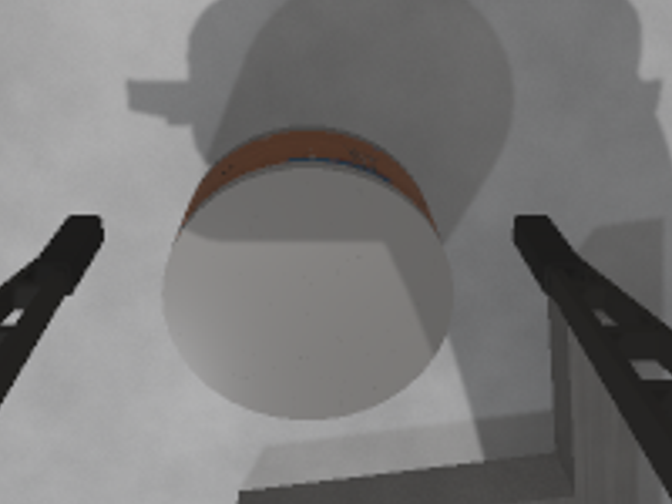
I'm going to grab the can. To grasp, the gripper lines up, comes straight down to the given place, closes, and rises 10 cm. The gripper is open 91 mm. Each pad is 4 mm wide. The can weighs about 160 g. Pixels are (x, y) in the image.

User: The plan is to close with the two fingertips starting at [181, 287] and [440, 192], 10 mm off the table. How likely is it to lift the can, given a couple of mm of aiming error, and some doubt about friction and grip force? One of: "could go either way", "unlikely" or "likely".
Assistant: could go either way
